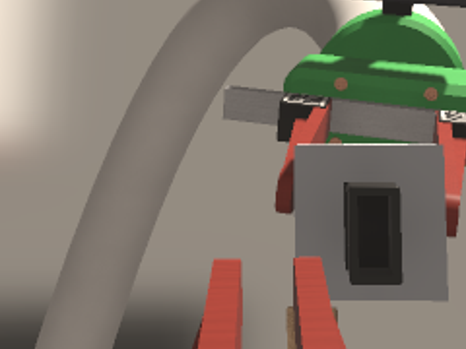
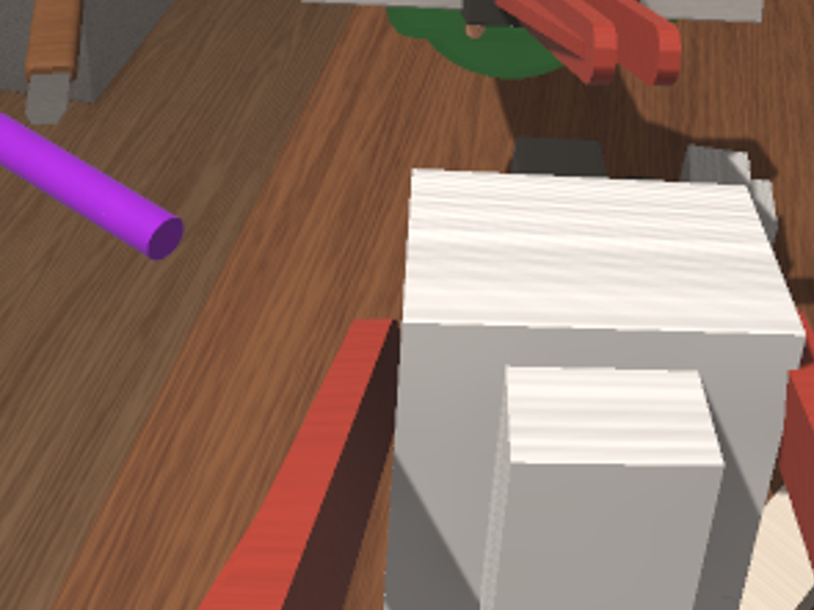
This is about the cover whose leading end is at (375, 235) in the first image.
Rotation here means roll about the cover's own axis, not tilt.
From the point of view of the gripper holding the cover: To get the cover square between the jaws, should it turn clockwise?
no

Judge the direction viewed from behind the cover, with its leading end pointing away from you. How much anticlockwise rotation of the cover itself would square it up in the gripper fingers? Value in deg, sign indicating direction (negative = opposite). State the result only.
7

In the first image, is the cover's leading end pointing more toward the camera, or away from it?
toward
